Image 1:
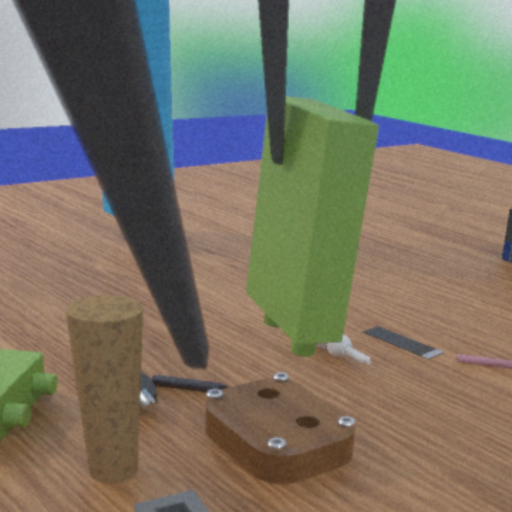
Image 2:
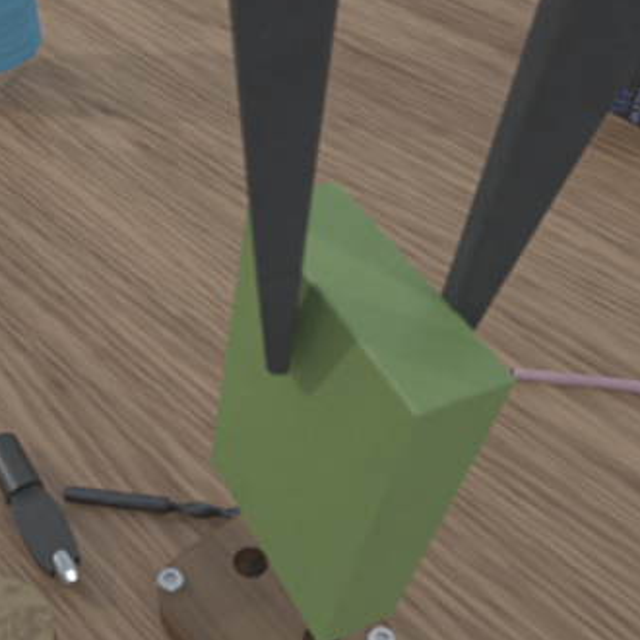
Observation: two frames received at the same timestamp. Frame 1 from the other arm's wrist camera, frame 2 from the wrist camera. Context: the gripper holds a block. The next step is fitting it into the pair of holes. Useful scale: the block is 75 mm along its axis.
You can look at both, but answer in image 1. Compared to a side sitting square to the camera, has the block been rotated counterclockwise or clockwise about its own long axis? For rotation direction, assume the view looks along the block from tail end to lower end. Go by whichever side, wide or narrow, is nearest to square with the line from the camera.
counterclockwise

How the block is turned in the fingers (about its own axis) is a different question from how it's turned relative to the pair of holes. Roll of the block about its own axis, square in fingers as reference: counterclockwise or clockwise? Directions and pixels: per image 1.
counterclockwise

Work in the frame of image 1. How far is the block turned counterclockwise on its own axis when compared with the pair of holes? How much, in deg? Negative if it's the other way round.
-11.4

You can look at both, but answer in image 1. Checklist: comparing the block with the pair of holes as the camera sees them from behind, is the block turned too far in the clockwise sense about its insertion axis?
Yes

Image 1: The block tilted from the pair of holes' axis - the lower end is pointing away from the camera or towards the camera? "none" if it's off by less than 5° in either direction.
none

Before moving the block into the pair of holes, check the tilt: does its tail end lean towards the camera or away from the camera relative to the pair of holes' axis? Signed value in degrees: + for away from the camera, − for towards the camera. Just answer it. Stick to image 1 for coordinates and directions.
0.9

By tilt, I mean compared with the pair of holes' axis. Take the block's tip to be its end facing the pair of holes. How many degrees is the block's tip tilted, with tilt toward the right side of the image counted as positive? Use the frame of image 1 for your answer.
-5.1°

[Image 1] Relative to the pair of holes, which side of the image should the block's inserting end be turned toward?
Right

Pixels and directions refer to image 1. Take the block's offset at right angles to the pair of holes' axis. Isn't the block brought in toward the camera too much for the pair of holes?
Yes

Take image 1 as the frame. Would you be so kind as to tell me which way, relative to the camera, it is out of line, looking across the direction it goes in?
Toward the camera
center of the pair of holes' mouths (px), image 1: [287, 407]
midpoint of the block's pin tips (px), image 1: [288, 337]
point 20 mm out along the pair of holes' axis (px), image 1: [290, 356]
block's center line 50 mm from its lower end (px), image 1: [309, 191]
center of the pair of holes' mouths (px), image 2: [284, 600]
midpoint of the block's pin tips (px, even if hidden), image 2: [290, 552]
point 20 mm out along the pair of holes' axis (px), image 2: [290, 558]
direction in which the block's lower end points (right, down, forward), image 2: [-0.08, 0.66, 0.75]
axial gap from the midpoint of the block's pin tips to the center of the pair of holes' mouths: 28.2 mm
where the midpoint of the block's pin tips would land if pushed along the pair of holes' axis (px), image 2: [282, 613]
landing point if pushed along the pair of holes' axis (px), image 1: [284, 411]

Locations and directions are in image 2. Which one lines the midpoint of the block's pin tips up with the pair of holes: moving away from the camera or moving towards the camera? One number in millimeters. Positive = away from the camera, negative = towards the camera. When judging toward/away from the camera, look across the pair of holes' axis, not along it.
3.2

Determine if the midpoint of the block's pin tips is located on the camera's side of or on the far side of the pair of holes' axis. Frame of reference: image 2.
camera's side
